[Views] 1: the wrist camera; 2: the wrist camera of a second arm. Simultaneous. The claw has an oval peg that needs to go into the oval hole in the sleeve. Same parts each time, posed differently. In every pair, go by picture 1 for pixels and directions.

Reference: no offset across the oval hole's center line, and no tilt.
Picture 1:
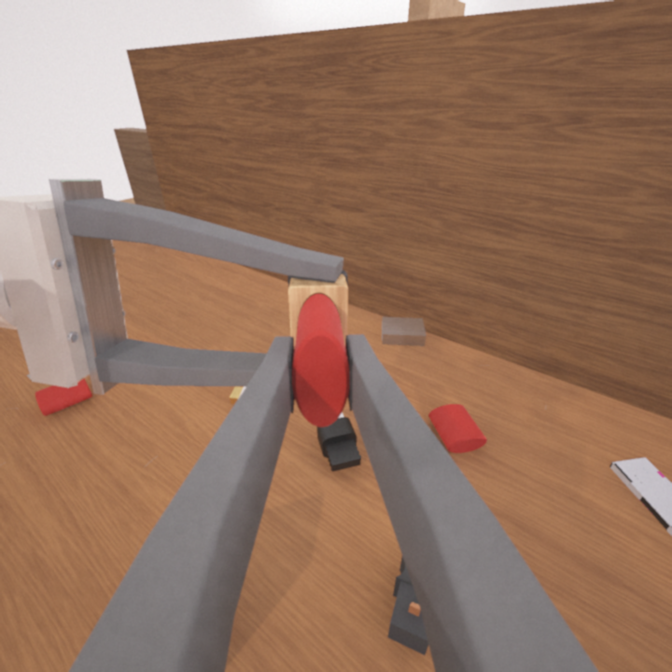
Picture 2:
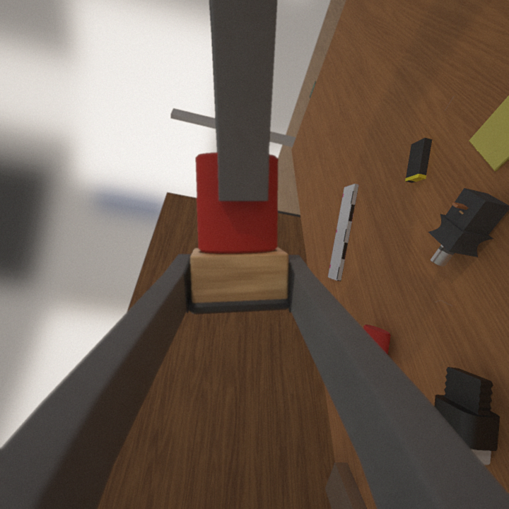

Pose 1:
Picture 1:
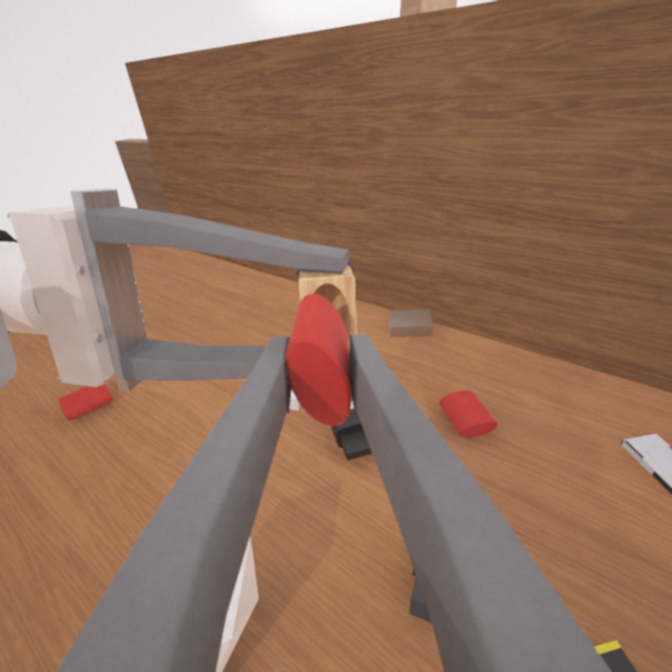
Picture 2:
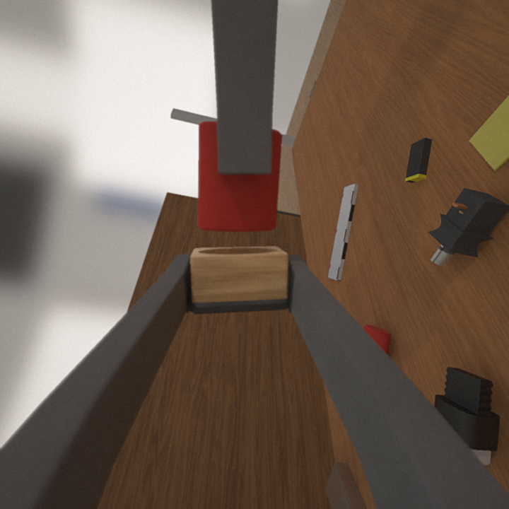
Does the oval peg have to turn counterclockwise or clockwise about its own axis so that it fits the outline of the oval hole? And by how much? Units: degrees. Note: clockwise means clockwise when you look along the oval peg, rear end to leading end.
Clockwise, 15°
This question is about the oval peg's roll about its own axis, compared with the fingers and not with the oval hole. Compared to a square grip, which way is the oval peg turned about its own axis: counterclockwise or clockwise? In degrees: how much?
Counterclockwise, 19°
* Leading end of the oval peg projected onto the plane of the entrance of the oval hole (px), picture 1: (323, 322)
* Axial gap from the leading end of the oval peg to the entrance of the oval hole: 0.010 m

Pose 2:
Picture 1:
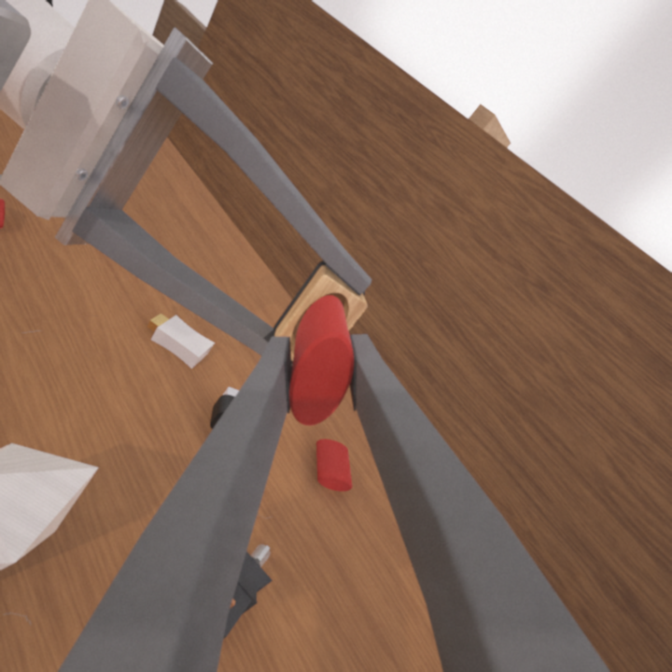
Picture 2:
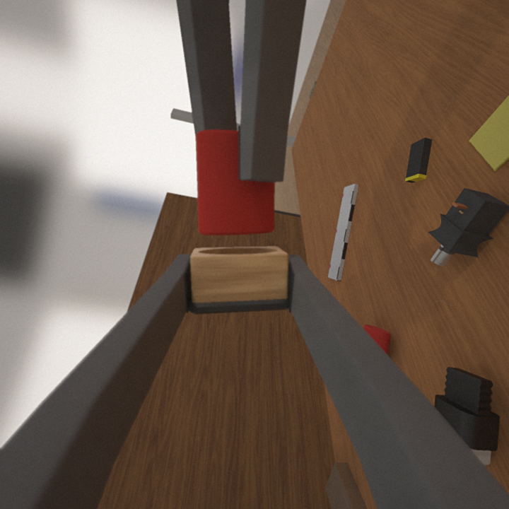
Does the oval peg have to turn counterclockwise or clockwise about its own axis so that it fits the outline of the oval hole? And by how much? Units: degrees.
Clockwise, 17°
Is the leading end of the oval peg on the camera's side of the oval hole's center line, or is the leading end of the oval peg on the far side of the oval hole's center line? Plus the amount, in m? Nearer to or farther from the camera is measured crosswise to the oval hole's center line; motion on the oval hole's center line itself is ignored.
0.000 m
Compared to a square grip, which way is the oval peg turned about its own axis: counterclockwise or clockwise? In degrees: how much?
Clockwise, 19°
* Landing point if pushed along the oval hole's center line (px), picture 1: (319, 326)
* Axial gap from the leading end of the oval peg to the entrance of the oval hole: 0.008 m

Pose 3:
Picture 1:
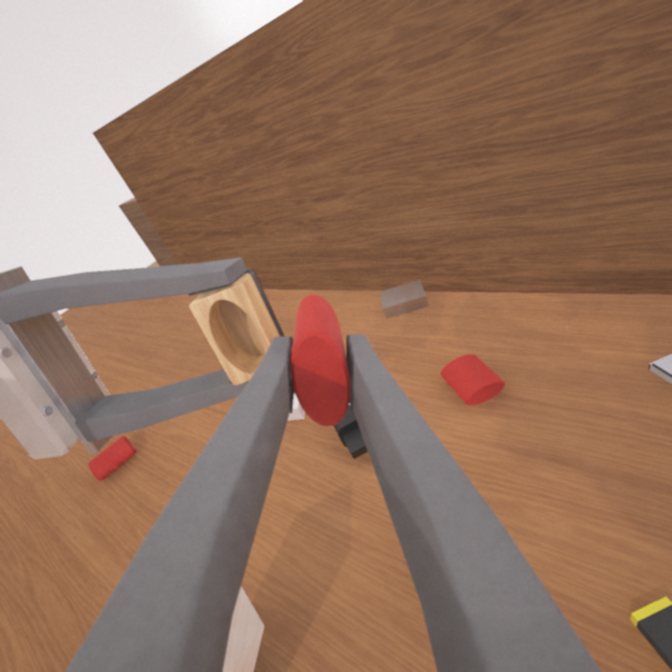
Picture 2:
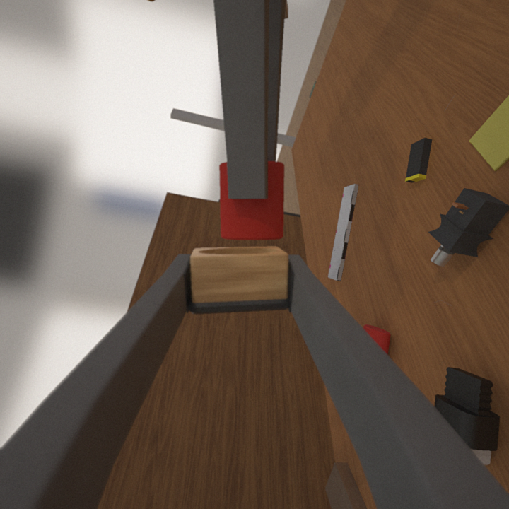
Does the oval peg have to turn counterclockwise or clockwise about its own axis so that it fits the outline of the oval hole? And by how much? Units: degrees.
Counterclockwise, 11°
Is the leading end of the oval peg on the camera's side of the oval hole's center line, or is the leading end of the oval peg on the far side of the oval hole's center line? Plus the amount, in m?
Camera's side, 0.010 m
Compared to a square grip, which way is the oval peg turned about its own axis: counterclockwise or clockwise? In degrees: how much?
Counterclockwise, 9°
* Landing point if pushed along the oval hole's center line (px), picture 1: (319, 332)
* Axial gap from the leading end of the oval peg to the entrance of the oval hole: 0.002 m

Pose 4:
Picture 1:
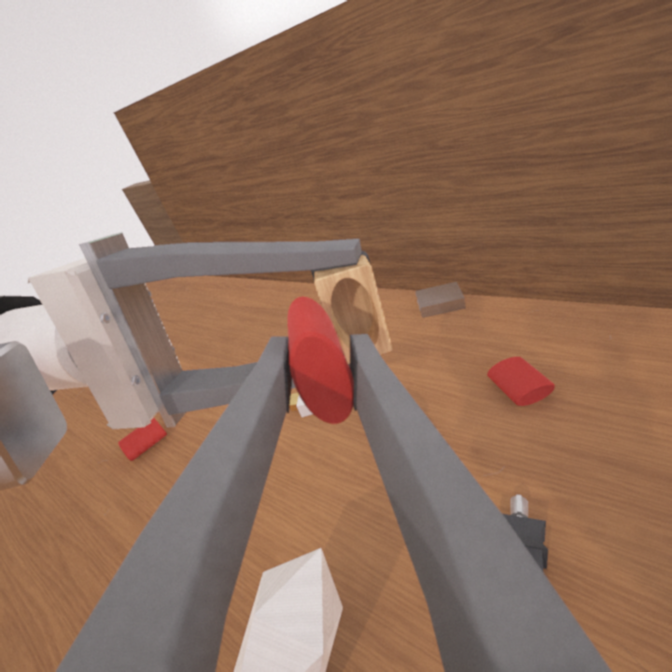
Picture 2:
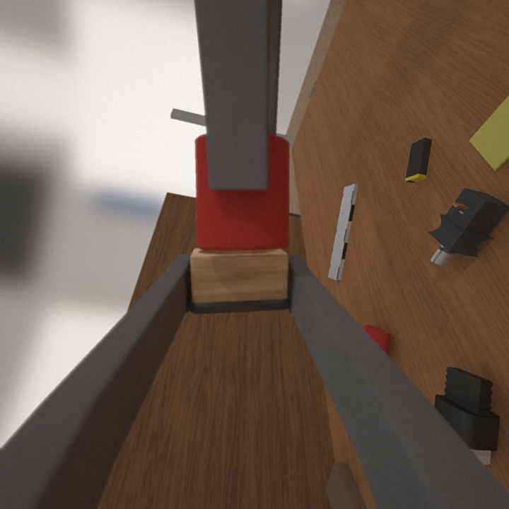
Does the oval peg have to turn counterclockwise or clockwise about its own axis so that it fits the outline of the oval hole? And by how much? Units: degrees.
Clockwise, 2°
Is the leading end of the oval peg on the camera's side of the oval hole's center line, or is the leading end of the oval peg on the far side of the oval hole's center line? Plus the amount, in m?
Far side, 0.004 m
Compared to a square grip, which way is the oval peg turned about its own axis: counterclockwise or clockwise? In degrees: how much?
Counterclockwise, 18°
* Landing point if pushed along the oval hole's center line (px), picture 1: (313, 331)
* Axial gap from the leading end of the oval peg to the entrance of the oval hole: 0.004 m
